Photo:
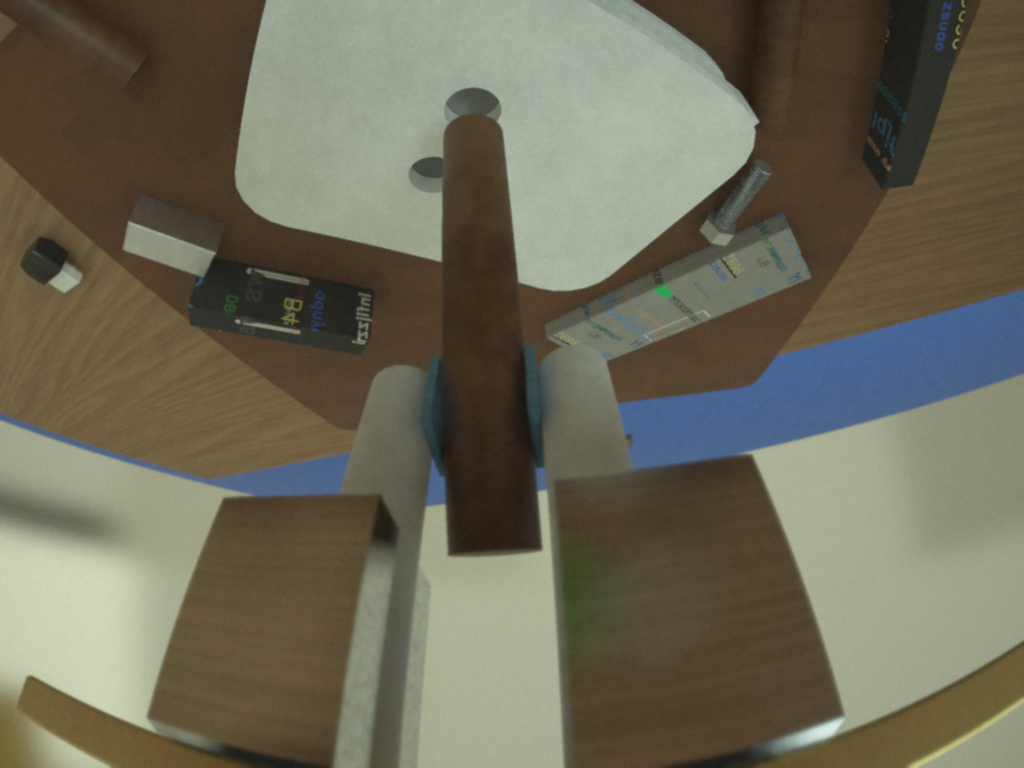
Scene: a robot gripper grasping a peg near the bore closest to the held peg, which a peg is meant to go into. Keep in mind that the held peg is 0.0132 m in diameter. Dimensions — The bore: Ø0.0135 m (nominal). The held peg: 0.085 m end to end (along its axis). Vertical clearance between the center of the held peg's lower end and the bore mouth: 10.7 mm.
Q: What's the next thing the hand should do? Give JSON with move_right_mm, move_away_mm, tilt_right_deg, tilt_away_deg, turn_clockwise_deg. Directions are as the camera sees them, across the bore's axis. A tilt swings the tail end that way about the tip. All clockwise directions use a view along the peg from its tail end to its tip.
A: {"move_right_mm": 0.0, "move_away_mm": 0.1, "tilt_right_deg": 0, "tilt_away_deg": 0, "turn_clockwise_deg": 0}
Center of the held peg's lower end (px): (473, 136)
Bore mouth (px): (472, 110)
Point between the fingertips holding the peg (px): (488, 380)
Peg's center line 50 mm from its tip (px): (482, 333)
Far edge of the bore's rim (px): (473, 132)
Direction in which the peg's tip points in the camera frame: [-0.07, -0.92, 0.39]
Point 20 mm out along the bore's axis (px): (474, 164)
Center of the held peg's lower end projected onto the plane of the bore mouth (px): (472, 110)
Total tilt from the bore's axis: 1°
